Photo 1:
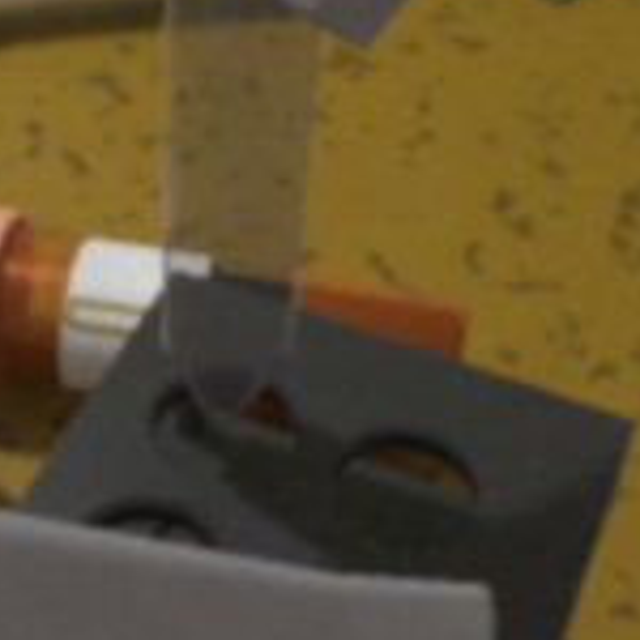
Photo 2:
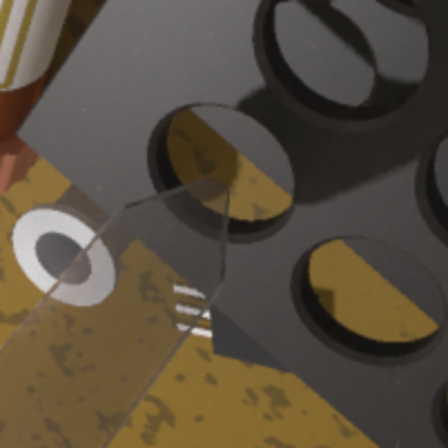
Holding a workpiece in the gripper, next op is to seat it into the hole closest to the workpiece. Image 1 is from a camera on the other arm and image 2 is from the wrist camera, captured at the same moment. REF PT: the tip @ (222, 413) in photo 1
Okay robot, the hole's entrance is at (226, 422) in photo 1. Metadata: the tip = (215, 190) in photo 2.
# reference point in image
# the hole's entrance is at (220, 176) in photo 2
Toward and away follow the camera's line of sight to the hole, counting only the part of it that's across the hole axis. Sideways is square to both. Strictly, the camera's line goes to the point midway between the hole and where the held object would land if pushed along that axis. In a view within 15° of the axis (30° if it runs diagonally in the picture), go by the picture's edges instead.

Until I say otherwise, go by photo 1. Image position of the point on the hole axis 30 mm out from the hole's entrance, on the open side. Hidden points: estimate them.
(235, 257)
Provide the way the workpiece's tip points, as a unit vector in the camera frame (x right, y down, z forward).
[-0.06, 0.60, 0.80]
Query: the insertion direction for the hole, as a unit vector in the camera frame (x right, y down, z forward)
[-0.06, 0.60, 0.80]
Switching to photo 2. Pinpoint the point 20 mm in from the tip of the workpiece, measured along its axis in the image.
(144, 281)
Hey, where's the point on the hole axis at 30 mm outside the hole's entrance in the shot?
(111, 314)
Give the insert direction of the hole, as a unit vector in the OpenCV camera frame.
[0.53, -0.67, 0.53]
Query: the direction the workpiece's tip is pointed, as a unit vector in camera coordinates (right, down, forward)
[0.53, -0.67, 0.53]
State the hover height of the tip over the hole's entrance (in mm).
2.4
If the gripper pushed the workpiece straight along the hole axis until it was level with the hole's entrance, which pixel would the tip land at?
(222, 180)
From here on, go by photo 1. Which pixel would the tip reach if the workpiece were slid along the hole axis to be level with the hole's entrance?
(222, 425)
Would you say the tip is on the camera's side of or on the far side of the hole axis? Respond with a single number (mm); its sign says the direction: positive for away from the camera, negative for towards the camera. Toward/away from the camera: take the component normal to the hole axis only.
-0.6
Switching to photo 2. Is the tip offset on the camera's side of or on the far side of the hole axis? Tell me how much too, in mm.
0.4 mm to the far side
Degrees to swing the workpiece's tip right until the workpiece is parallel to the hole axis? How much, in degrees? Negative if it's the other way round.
0
